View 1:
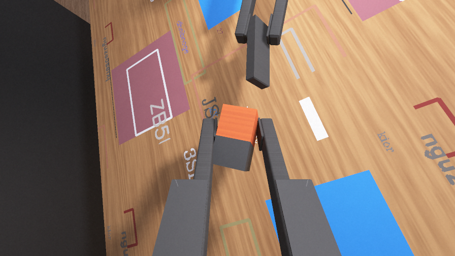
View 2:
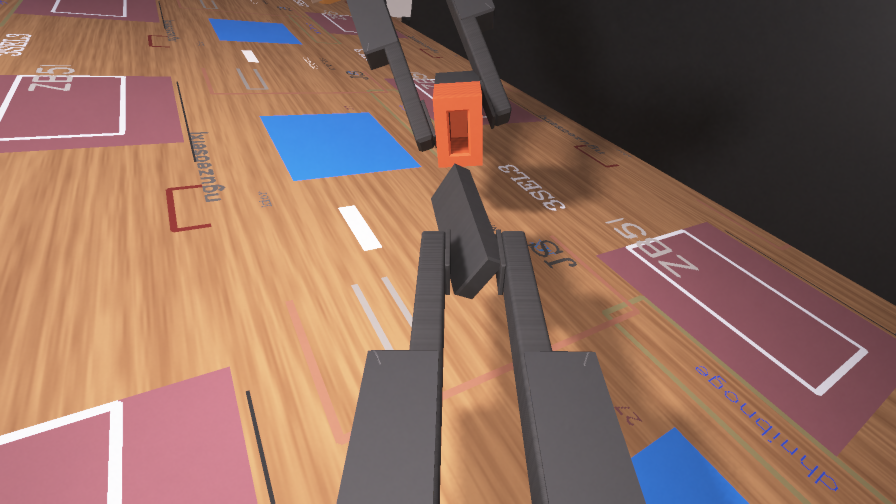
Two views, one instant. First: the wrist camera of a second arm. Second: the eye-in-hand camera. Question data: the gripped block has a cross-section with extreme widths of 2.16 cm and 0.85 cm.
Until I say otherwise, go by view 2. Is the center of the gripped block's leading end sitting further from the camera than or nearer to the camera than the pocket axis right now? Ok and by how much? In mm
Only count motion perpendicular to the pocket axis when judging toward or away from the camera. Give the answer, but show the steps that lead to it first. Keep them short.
View 2: tip at (449, 183), pocket at (459, 134)
View 1: tip at (257, 84), pocket at (242, 113)
Let g be the gap along the axis, d the offset away from view 2's camera, and s the offset to the right in view 2
s ≈ -4.7 mm
In view 2 it looks 22.4 mm out along the axis: 0.4 g + 0.92 d + 0.03 s = 22.4
In view 1 it looks 27.0 mm out along the axis: 0.97 g - 0.24 d - 0.05 s = 27.0
Solving: g = 30.4 mm, d = 11.3 mm
Answer: further, 11.3 mm

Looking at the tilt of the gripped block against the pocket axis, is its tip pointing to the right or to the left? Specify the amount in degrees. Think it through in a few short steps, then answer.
Tip at (449, 183)
50 mm back along its center line: (472, 256)
If it were straight, that would be at (448, 251)
The difference has a component of 23.8 px to the right
At about 2.62 px/mm, that's 23.8 / 2.62 = 9.1 mm
Its back end leans asin(9.1 / 50) = 10° that way, so its tip points to the left
Answer: left, 10°

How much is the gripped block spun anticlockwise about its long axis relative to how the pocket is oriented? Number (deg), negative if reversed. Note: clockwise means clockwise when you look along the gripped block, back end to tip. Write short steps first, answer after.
Across its tip, its midline runs from (438, 199) to (460, 167)
Matched to the pocket, that would run from (450, 200) to (448, 165)
So it's rolled about 35° clockwise
Answer: -35

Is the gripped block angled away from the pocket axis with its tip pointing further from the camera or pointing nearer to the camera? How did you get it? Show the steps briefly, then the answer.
Tip at (449, 183)
50 mm back along its center line: (472, 256)
If it were straight, that would be at (448, 251)
The difference has a component of 7.0 px further from the camera
At about 2.0 px/mm, that's 7.0 / 2.0 = 3.5 mm
Its back end leans asin(3.5 / 50) = 4° that way, so its tip points nearer to the camera
Answer: nearer

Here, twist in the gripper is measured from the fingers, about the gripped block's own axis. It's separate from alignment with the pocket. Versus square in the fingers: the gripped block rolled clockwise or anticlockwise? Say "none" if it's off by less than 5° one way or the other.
clockwise
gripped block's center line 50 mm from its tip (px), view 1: (258, 34)
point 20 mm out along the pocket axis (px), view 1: (248, 89)
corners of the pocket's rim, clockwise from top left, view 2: (448, 112), (467, 111), (468, 153), (451, 154)
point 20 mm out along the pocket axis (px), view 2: (459, 151)
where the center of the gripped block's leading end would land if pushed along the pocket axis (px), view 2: (450, 154)
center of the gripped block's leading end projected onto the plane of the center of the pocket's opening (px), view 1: (250, 118)

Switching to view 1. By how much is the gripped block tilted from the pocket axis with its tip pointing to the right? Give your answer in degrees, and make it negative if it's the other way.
+9

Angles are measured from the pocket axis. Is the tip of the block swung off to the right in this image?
Yes.

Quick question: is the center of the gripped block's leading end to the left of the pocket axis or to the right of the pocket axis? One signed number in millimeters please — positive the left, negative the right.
-6.9

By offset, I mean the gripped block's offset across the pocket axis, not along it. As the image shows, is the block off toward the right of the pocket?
Yes
